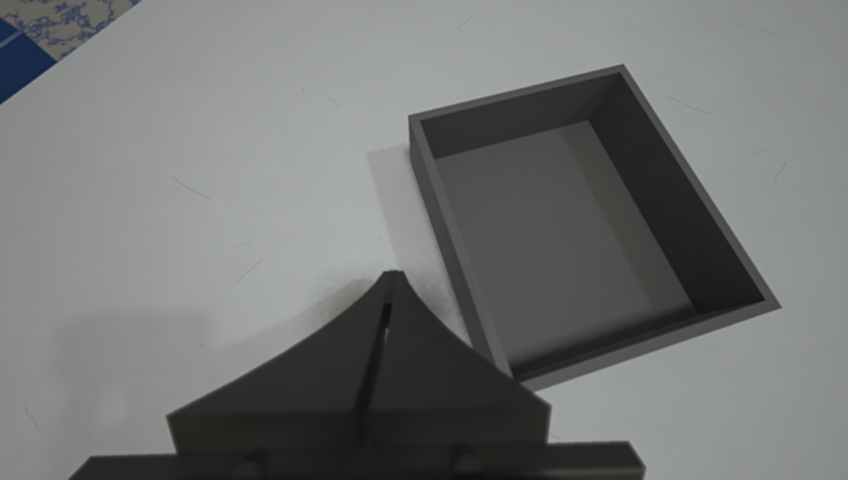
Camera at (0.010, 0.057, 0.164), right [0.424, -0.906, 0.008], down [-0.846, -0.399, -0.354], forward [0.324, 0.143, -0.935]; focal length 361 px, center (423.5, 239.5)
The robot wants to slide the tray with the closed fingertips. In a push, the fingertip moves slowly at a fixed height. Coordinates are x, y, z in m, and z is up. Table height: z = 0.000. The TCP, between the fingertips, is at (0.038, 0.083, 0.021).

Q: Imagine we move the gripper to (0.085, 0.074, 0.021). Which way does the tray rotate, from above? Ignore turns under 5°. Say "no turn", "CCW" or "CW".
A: CW

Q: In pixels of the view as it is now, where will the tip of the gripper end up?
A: (458, 195)

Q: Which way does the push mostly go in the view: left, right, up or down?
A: up

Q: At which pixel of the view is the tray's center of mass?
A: (555, 225)

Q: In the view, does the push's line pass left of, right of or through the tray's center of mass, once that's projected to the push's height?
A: Left of it
